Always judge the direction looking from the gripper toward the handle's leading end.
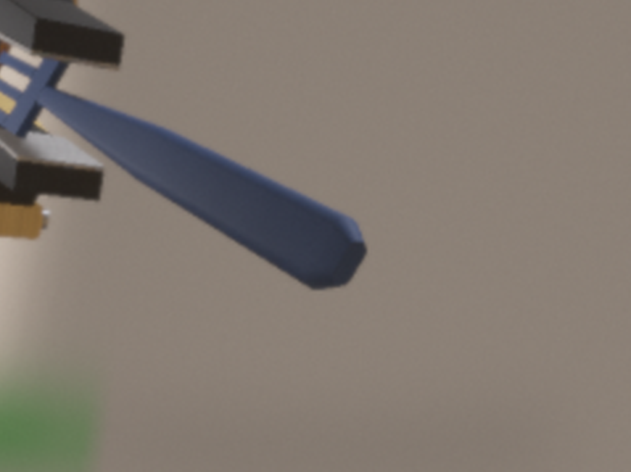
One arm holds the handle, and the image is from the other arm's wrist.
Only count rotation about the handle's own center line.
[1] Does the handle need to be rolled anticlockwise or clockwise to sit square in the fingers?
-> clockwise
